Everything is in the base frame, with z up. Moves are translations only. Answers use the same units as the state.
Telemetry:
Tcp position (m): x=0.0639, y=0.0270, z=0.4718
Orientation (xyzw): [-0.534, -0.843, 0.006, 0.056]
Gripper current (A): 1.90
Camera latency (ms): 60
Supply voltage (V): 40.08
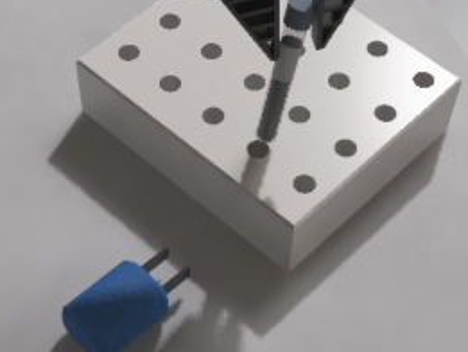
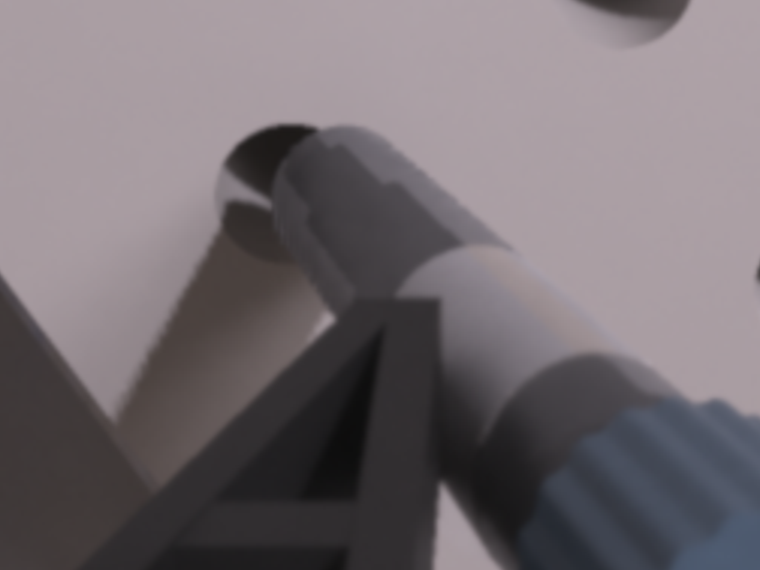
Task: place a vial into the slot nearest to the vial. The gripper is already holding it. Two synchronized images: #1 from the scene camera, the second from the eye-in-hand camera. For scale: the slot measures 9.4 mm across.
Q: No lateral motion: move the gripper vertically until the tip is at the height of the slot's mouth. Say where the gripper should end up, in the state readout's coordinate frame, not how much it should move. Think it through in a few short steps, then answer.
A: Now at x=0.0639, y=0.0270, z=0.4718
Move by x=0.0000, y=0.0000, z=-0.0041
x: 0.0639 + 0.0000 = 0.0639
y: 0.0270 + 0.0000 = 0.0270
z: 0.4718 - 0.0041 = 0.4677
Answer: x=0.0639, y=0.0270, z=0.4677
